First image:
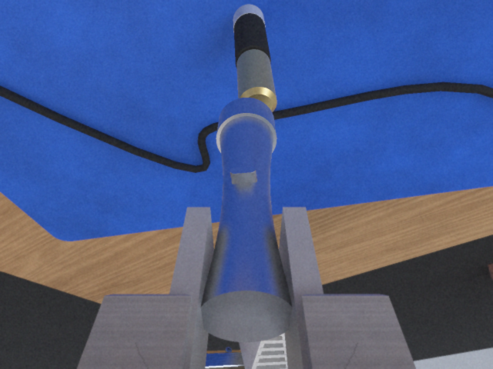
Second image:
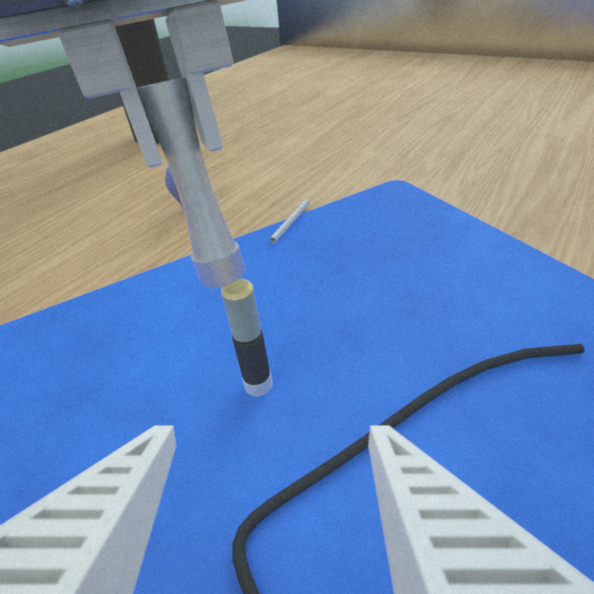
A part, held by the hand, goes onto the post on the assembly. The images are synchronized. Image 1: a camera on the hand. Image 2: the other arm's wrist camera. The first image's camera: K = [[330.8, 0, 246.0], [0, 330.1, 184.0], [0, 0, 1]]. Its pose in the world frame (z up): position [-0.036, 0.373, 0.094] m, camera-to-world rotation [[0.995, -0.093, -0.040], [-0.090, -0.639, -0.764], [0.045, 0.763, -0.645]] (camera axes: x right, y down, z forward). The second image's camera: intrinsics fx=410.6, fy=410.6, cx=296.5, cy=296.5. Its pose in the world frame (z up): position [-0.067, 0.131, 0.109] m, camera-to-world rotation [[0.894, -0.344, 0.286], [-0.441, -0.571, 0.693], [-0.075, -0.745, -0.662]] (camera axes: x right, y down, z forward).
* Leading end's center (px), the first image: (246, 123)
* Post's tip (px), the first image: (258, 106)
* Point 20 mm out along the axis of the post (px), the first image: (261, 138)
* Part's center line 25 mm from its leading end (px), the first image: (246, 158)
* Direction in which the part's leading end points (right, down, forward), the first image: [0.00, -0.62, 0.78]
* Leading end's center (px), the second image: (222, 275)
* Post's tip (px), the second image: (236, 286)
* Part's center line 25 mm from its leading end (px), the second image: (207, 227)
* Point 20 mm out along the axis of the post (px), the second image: (228, 253)
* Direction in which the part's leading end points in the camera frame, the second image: [0.18, 0.83, 0.52]
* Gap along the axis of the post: 9.4 mm
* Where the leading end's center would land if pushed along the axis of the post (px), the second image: (226, 290)
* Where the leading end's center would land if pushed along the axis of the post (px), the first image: (245, 108)

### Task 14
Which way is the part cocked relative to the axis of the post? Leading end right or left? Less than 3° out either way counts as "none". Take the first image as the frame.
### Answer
none

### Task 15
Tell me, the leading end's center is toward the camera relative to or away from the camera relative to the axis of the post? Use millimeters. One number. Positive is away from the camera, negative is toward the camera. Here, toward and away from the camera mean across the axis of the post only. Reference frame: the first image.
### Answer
0.6

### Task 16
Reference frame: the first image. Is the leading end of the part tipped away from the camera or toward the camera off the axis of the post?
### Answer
Away

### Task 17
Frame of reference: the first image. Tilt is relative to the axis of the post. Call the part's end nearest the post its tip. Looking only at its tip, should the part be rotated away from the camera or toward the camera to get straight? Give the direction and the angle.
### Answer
Toward the camera, 11°

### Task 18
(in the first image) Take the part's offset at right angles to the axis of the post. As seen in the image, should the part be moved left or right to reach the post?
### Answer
Right

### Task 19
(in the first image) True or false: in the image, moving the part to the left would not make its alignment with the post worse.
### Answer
False

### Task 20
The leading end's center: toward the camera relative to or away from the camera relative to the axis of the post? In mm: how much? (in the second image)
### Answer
1.6 mm toward
